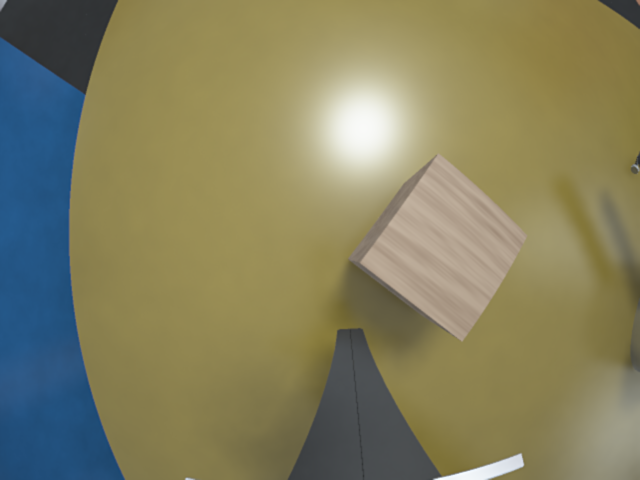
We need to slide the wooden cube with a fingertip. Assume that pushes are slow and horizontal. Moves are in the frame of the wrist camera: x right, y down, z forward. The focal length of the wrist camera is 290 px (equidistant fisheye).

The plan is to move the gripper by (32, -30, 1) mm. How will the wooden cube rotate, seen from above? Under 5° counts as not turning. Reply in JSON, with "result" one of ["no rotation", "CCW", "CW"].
{"result": "no rotation"}

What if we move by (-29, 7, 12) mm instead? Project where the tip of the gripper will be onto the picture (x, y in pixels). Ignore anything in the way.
(288, 337)

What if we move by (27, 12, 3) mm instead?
(405, 350)

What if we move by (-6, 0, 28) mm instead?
(334, 315)

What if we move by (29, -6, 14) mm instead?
(404, 309)
